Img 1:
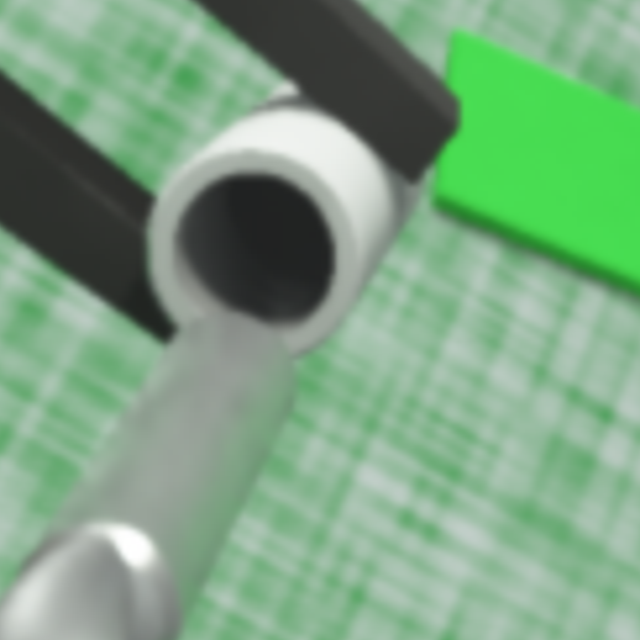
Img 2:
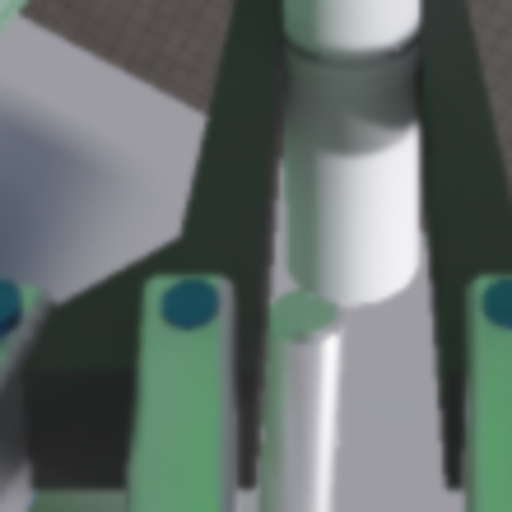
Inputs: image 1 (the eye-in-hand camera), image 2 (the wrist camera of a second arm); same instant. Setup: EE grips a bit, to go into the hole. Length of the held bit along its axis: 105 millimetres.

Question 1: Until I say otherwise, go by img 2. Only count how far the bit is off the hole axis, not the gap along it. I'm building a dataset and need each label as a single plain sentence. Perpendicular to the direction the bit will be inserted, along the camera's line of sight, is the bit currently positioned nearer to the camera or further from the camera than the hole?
It is positioned further from the camera.

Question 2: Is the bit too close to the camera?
No.

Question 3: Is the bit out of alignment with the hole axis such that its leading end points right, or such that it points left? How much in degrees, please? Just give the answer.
3.1 deg right

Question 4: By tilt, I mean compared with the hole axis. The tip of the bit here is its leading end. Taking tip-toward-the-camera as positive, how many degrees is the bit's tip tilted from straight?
2.1 degrees

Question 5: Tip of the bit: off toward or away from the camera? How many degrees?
Toward, 2.1°

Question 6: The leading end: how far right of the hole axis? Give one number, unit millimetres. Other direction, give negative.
-5.0

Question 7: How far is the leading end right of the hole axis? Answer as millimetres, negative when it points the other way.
-5.0
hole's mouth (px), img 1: (254, 256)
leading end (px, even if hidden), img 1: (231, 377)
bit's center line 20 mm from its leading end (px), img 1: (180, 465)
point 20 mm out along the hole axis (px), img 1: (208, 307)
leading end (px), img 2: (306, 309)
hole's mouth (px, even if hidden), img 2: (350, 262)
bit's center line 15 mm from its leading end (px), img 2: (300, 420)
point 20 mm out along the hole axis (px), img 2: (350, 419)
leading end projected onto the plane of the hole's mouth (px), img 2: (306, 241)
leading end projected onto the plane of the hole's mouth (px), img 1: (250, 352)

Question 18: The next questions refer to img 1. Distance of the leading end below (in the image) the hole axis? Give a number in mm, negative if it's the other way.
6.2
